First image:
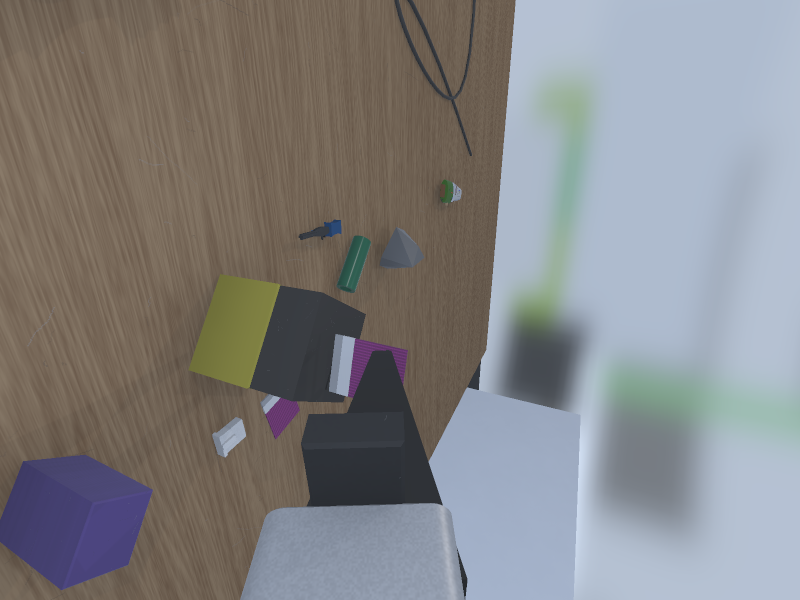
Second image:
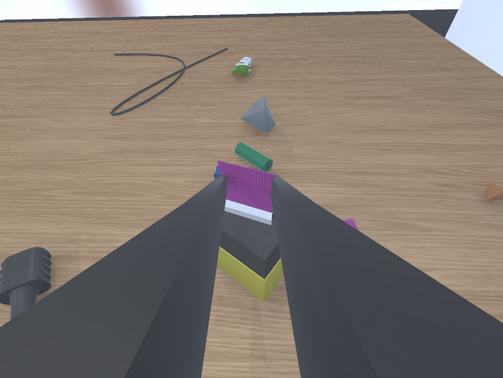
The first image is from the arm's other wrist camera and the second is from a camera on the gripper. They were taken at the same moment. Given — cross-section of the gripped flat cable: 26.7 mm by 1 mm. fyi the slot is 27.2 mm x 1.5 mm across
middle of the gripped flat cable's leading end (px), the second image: (247, 217)
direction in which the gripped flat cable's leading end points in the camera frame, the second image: [0.01, 0.69, 0.72]
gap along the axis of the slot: 7.8 mm
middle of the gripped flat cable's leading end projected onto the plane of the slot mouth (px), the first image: (318, 359)
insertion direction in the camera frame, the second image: [0.03, 0.67, 0.74]
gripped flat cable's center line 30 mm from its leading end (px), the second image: (246, 176)
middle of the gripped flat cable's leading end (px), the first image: (332, 362)
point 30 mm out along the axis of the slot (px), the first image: (387, 375)
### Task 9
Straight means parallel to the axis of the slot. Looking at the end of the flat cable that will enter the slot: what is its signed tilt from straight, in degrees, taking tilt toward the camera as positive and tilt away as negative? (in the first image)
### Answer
2°
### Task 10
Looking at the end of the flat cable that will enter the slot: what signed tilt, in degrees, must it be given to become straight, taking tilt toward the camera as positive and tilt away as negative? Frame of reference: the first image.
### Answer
-2°
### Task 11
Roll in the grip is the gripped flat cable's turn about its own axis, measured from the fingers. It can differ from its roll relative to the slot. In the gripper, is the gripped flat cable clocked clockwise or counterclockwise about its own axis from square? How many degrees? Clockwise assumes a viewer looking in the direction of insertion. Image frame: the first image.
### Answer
clockwise, 22°
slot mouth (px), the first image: (333, 361)
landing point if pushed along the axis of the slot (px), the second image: (248, 225)
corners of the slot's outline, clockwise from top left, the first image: (339, 334), (341, 335), (326, 389), (325, 389)
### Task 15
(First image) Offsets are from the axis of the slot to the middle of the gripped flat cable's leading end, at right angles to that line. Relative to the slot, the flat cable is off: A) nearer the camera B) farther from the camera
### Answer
A
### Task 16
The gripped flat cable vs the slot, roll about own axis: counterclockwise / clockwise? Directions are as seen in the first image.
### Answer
counterclockwise
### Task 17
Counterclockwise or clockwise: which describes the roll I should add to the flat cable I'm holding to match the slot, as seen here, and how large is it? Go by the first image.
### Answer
Clockwise, 17°.
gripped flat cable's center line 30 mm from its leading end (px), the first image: (392, 378)
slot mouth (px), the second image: (262, 209)
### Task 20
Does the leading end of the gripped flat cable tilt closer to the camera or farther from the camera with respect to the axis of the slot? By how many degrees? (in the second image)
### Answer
closer, 1°
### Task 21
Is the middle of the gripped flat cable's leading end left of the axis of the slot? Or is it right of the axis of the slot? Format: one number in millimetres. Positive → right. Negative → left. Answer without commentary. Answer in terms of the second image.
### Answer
-8.3
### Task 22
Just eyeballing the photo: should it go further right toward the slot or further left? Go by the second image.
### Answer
It should go further right.
